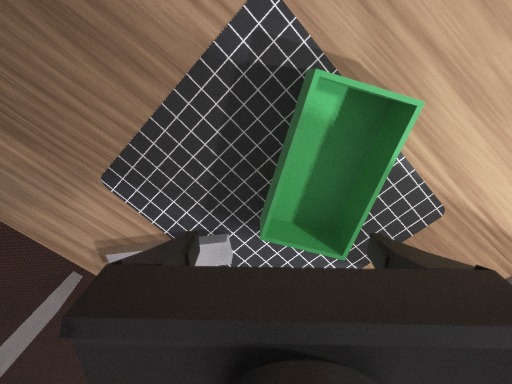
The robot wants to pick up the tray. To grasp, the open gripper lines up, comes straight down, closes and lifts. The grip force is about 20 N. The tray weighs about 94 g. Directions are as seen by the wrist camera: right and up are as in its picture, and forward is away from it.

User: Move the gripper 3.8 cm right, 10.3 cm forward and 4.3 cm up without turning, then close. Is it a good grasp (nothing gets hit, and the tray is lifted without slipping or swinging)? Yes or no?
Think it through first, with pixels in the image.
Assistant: Open fingertips: [264, 173] and [361, 174]
Their height above the table: 1.4 cm
Way in: a finger hits the tray at [378, 192].
Answer: No
